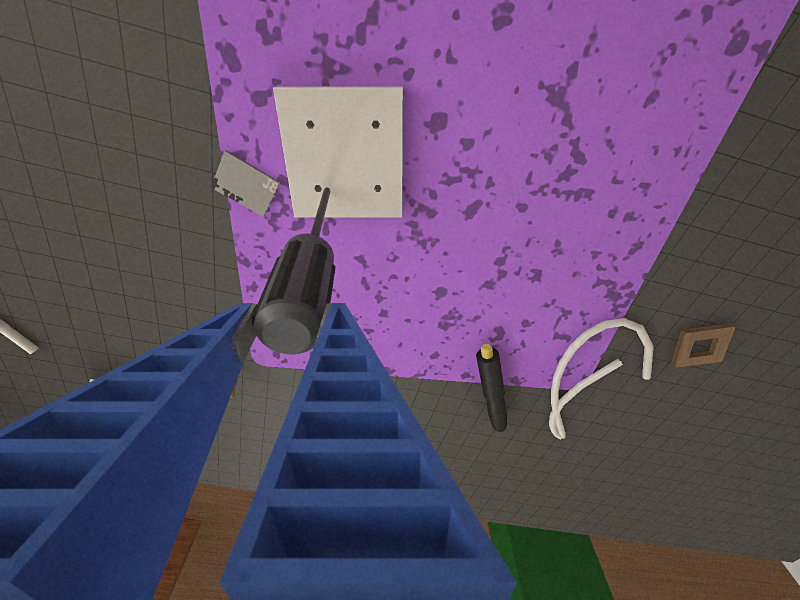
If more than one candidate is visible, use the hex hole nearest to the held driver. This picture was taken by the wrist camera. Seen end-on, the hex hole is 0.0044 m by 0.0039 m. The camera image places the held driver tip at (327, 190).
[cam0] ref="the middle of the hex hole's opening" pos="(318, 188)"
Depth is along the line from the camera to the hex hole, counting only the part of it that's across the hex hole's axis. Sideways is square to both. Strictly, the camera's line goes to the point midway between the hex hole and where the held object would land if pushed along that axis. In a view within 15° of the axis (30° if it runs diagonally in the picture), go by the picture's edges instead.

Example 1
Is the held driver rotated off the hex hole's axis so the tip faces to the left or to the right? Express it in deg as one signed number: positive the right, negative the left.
-4

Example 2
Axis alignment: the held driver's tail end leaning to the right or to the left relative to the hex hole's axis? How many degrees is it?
Right, 4°

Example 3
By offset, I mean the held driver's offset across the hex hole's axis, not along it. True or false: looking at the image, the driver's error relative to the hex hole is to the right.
True

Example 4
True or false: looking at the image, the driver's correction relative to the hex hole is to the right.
False

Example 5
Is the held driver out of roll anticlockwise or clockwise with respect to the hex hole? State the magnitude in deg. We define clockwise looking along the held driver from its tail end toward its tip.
Unclear from this view: somewhere between 26° clockwise and 10° anticlockwise. A closer look or another angle would help.
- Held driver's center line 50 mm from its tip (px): (316, 227)
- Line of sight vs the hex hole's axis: 21°
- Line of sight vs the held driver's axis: 20°
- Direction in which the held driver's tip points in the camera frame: [-0.07, -0.57, 0.82]
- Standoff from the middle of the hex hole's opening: 0.12 cm
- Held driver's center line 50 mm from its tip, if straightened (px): (308, 225)
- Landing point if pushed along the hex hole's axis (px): (327, 189)
